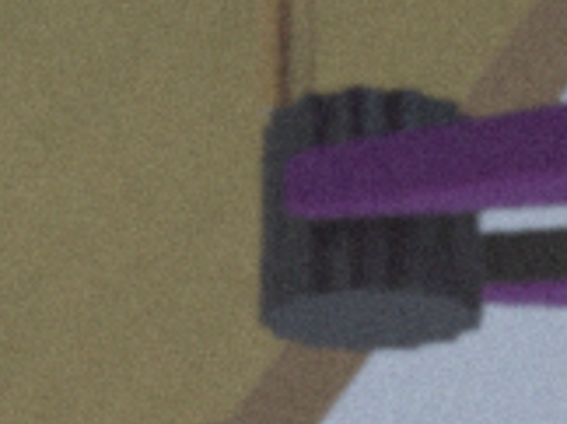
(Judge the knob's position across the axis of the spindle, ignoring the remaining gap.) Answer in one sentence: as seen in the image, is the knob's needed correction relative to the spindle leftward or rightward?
Its needed correction is leftward.
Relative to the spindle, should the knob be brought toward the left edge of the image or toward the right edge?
It should be brought toward the left edge.
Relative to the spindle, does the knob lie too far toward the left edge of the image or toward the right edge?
It lies too far toward the right edge.
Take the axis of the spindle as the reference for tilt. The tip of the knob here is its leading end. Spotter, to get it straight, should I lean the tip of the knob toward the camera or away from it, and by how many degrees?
Toward the camera, 10°
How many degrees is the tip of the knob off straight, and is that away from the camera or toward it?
10°, away from the camera
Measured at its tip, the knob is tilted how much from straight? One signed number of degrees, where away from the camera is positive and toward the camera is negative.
+10°
